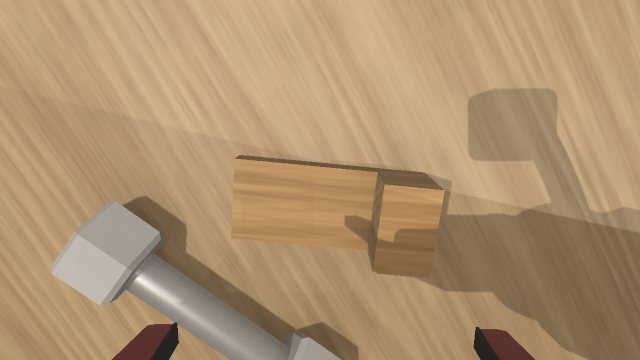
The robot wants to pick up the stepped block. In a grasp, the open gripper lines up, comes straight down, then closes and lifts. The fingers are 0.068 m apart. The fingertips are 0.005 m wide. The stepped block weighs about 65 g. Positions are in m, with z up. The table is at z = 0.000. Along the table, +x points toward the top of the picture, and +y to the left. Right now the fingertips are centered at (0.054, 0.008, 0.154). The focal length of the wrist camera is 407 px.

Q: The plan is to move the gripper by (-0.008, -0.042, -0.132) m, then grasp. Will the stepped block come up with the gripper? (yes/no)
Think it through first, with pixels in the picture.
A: Open fingertips: (341, 204) and (465, 205)
Their height above the table: 0.022 m
Way in: clear.
The fingers overlap it by 0.019 m from their tips.
Width at the pads: 0.030 m
Once gripped, the pads press on it about 5° from head-on.
Weight: about 65 g
Center of mass: (355, 211), 0.027 m horizontally from the middle of where it's gripped
The pads can hold that.
Answer: yes

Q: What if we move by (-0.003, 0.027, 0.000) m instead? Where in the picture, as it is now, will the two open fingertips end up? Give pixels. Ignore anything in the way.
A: (65, 342) and (356, 347)

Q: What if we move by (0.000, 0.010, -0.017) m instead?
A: (164, 294) and (414, 298)

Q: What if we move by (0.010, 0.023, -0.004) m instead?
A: (86, 282) and (374, 286)
